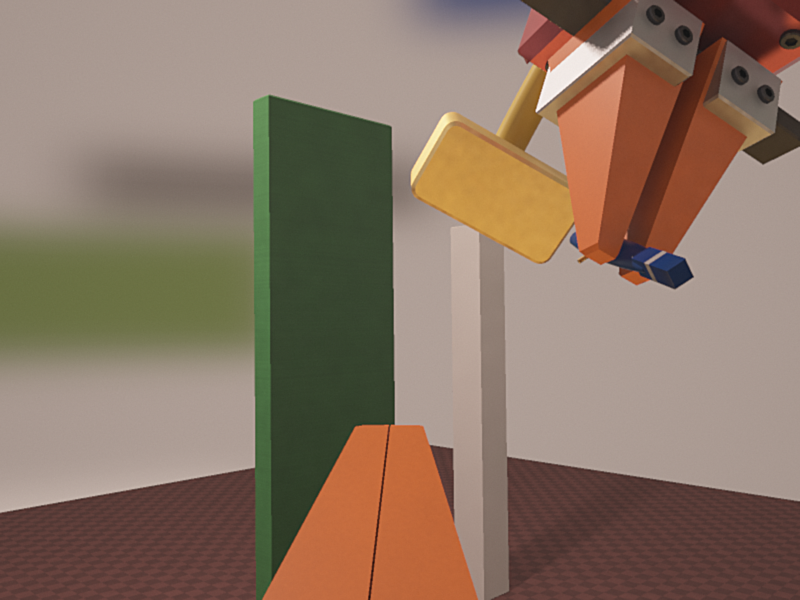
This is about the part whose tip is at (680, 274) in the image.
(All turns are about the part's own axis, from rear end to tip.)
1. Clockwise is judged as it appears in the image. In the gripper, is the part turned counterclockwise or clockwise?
clockwise
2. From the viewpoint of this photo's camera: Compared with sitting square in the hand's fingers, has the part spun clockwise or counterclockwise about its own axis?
clockwise
